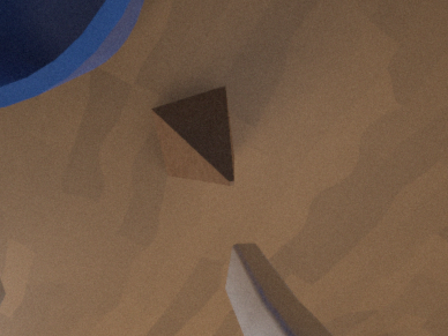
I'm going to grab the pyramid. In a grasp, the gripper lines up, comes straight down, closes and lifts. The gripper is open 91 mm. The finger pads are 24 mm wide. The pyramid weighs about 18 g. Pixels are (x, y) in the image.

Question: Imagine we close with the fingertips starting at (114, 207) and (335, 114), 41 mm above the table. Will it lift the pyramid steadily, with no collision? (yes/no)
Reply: yes
